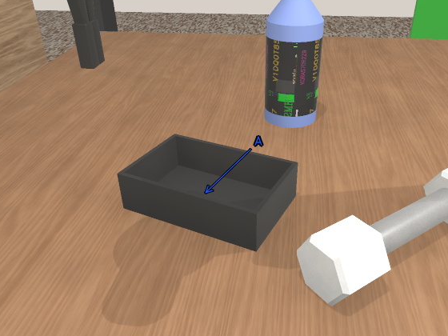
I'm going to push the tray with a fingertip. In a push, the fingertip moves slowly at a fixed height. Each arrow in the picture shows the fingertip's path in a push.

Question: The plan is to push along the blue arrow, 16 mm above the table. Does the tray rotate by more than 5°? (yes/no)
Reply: no
